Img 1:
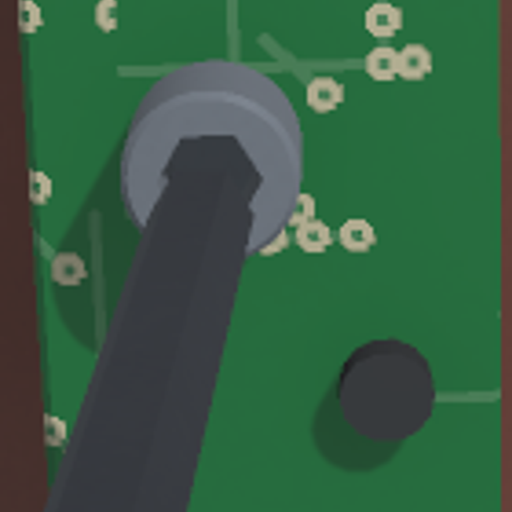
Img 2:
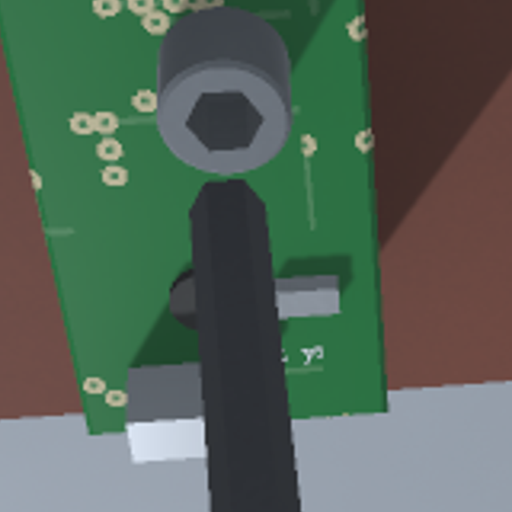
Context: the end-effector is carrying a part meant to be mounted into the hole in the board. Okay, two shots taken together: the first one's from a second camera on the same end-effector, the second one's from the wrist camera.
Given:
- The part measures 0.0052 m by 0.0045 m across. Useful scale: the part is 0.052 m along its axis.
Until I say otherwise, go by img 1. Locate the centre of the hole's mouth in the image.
[209, 180]
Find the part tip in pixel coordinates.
[202, 212]
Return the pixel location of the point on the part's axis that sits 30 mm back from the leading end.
[131, 455]
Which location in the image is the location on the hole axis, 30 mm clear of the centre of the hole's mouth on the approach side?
[178, 379]
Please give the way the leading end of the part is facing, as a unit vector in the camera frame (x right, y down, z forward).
[0.11, -0.33, 0.94]
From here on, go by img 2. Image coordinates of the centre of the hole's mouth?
[224, 121]
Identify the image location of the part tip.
[227, 205]
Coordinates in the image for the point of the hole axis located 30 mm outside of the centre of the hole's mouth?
[230, 407]
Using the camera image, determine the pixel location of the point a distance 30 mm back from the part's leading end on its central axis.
[255, 509]
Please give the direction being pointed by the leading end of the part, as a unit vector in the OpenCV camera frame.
[-0.14, -0.71, 0.68]
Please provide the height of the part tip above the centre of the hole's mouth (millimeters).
9 mm
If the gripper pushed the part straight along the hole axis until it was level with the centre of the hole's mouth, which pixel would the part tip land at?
[225, 131]
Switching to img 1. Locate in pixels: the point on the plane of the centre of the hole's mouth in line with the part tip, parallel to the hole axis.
[209, 165]
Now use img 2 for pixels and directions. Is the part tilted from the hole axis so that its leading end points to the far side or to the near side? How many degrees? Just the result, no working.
far side, 1°
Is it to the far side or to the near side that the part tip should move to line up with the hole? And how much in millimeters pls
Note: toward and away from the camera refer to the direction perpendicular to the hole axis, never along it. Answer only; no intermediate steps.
near side, 1 mm
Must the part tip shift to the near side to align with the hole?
yes
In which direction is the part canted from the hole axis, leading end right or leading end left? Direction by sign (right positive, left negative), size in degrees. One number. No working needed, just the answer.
-2
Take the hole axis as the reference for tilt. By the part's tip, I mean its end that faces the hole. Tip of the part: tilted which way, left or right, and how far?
2° to the left
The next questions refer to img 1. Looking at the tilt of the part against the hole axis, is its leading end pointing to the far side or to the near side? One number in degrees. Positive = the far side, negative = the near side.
-2
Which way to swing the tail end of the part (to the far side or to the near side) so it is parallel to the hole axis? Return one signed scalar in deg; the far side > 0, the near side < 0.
-2
